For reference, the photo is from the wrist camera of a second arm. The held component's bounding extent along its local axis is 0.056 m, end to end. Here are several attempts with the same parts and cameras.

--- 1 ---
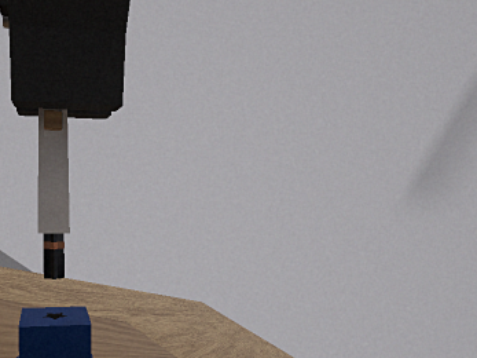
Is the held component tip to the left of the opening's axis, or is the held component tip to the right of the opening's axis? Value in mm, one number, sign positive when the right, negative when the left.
-0.1
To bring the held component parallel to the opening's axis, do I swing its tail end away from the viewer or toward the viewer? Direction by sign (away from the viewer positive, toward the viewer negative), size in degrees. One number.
0
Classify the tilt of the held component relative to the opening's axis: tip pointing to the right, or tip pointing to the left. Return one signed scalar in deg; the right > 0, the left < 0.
0
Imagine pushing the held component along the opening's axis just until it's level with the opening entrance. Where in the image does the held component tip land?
(54, 315)

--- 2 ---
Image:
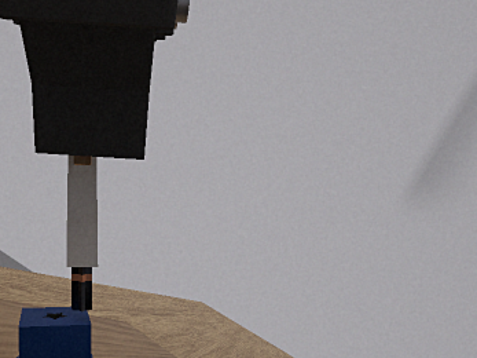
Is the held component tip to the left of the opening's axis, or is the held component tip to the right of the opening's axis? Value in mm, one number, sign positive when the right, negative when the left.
5.1
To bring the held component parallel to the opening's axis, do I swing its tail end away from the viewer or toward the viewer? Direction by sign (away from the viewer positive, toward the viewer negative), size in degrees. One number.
0
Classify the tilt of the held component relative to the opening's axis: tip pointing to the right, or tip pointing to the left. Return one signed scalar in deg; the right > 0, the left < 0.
0
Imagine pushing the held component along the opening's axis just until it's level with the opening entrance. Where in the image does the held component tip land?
(81, 316)
